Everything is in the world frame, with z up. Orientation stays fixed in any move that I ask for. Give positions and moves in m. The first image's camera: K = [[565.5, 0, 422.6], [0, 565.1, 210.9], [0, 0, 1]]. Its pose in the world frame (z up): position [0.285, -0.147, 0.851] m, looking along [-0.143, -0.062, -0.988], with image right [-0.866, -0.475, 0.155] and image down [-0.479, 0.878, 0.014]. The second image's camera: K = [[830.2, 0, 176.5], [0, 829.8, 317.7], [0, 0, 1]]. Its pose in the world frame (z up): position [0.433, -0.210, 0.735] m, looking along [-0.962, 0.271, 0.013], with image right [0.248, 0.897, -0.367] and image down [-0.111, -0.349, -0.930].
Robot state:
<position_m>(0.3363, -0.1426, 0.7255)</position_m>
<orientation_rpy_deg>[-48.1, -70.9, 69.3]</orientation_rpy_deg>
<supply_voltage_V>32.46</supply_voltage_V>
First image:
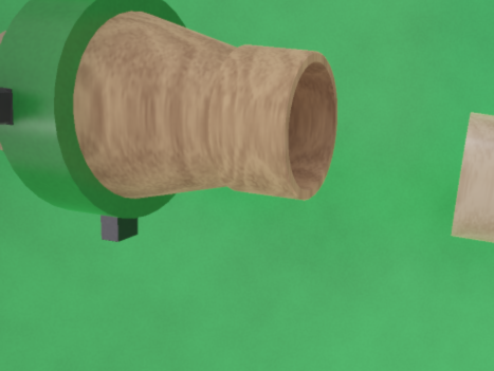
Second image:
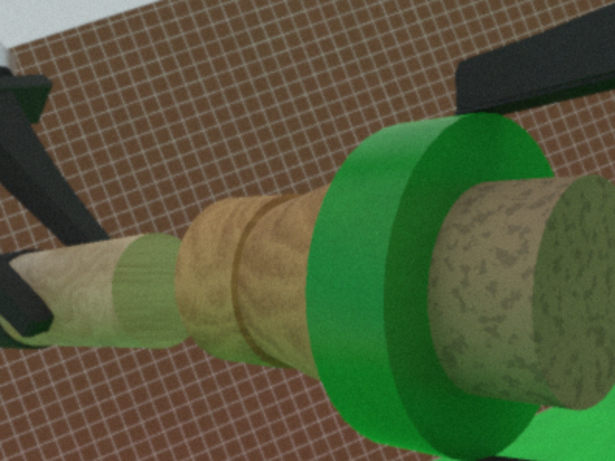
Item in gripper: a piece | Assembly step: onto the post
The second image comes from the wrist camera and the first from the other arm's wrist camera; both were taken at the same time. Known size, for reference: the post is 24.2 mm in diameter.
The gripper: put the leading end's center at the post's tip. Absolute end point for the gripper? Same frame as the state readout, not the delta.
(0.3072, -0.1481, 0.7299)
